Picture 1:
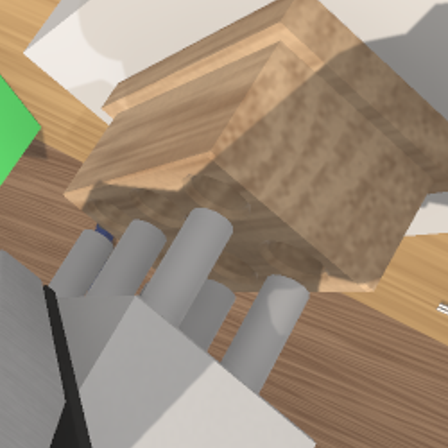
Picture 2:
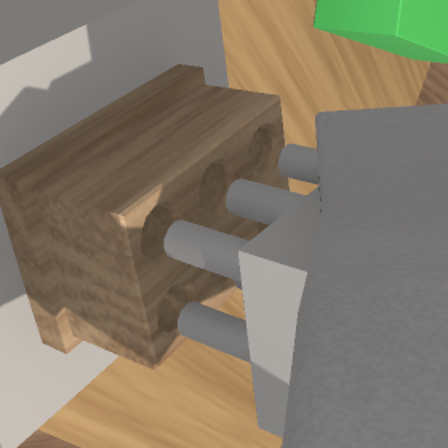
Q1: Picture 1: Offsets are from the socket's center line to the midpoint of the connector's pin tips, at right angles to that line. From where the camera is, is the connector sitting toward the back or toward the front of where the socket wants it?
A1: front
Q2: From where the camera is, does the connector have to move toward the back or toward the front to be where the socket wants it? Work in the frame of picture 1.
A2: back
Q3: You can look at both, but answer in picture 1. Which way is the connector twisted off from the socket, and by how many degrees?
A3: Clockwise, 2°
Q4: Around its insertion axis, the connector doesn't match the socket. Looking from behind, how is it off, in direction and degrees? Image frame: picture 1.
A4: Clockwise by 2°
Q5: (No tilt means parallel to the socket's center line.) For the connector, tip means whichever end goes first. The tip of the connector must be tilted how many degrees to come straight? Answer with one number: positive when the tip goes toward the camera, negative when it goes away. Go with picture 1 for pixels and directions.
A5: +3°
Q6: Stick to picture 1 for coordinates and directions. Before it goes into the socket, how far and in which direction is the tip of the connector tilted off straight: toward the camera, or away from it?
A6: 3° away from the camera
